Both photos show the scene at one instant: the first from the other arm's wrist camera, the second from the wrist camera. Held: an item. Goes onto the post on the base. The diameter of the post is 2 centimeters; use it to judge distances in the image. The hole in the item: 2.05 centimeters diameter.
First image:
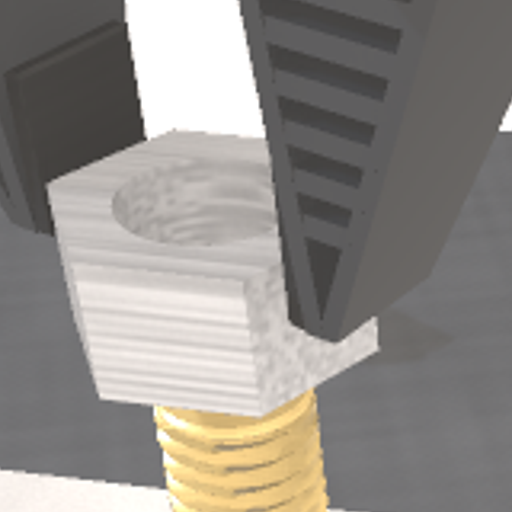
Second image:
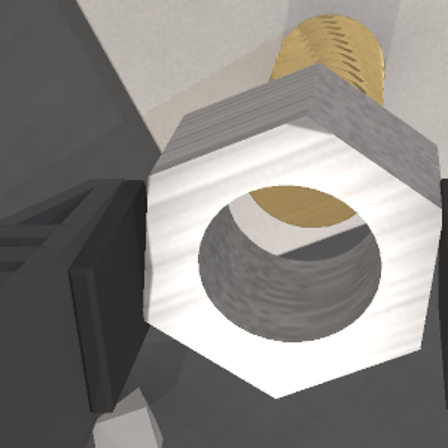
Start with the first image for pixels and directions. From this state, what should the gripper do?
It's lined up and straight, so guide it straight on.
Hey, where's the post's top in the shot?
[232, 385]
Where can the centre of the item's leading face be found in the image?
[225, 334]
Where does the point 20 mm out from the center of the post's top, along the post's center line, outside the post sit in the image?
[210, 233]
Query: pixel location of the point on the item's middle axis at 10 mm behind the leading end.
[214, 257]
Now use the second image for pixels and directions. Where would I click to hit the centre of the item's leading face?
[305, 193]
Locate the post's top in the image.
[310, 169]
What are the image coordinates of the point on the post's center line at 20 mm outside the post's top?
[294, 247]
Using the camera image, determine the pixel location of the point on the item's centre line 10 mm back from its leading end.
[296, 233]
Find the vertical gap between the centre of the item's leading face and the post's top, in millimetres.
7.0
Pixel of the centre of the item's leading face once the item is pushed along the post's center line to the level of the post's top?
[310, 169]
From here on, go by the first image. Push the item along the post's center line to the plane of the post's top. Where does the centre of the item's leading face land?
[232, 385]
